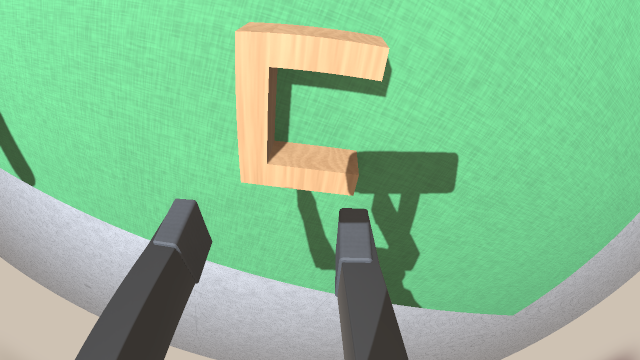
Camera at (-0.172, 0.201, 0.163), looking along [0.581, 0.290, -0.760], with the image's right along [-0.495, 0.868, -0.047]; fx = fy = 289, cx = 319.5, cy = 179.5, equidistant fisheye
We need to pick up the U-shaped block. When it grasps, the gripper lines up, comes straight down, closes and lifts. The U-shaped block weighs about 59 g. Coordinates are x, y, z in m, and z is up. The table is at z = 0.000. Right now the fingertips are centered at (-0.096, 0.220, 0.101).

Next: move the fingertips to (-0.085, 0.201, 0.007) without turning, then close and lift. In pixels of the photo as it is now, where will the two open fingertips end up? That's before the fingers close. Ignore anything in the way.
(225, 107) and (299, 107)

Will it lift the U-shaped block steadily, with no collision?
Yes.

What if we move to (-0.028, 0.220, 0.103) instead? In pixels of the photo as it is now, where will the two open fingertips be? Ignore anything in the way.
(180, 293) and (263, 305)

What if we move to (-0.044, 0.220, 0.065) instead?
(205, 225) and (285, 231)

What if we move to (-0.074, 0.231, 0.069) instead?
(236, 207) and (332, 213)

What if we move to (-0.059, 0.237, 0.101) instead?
(223, 279) and (324, 287)

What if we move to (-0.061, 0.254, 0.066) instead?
(269, 234) and (356, 238)

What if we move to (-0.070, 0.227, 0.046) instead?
(237, 180) and (322, 184)

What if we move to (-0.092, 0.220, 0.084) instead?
(216, 197) and (331, 202)

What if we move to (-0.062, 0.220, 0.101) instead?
(190, 263) and (293, 274)
